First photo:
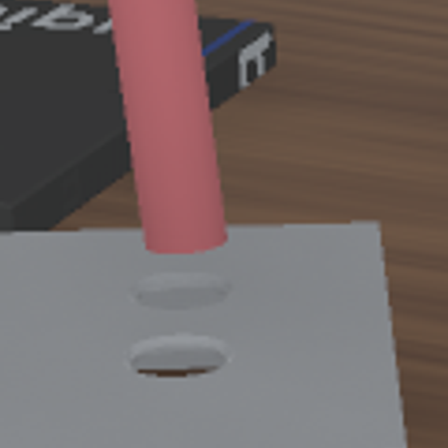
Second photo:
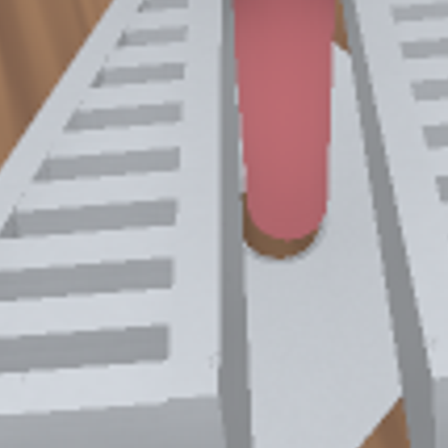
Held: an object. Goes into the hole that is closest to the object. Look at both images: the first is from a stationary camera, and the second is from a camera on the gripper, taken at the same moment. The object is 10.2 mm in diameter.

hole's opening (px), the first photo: [180, 290]
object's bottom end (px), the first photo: [186, 242]
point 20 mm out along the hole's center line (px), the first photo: [169, 138]
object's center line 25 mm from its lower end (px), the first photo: [158, 45]
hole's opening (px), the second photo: [278, 213]
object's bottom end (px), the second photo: [287, 200]
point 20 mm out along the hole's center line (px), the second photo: [275, 160]
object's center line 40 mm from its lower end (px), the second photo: [283, 40]
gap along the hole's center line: 6.1 mm
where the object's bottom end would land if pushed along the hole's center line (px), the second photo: [287, 215]
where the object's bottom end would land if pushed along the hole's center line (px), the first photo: [189, 288]
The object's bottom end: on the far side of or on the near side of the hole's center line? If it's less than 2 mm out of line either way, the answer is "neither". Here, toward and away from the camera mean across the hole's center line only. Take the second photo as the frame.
neither
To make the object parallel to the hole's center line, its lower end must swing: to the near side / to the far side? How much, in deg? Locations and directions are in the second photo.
far side, 6 deg
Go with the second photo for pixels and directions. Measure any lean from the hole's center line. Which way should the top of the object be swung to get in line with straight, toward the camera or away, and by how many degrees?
Toward the camera, 6°
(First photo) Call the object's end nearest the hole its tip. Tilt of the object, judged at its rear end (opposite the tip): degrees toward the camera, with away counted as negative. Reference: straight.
-4°
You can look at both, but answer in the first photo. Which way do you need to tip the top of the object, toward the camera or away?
toward
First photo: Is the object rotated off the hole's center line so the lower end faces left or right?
right
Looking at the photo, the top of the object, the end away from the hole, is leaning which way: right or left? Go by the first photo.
left
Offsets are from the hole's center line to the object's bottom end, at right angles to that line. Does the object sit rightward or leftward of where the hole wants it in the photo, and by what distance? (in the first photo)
Rightward, 1.1 mm
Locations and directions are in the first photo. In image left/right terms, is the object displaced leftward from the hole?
No
